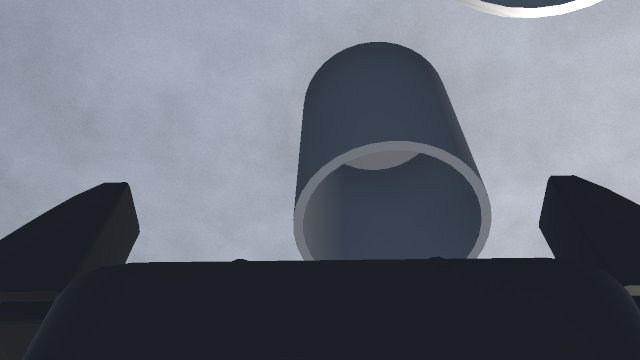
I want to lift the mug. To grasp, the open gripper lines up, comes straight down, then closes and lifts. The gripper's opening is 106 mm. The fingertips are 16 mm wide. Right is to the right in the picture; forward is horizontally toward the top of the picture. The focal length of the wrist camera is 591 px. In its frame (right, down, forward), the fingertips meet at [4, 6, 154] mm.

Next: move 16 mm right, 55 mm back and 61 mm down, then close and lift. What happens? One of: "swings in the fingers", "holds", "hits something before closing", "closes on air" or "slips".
holds
